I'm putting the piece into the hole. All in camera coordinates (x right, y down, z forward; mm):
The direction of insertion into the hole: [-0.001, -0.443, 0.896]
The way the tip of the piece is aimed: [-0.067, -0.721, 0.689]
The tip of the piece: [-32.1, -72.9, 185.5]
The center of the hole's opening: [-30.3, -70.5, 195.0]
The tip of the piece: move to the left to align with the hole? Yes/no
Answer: no
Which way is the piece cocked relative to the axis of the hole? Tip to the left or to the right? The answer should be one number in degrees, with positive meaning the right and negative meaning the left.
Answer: -3.8
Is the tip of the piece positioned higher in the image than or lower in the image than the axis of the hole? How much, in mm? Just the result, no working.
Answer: 6 mm higher
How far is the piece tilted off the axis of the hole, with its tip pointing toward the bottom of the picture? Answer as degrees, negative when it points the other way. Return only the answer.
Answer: -20.0
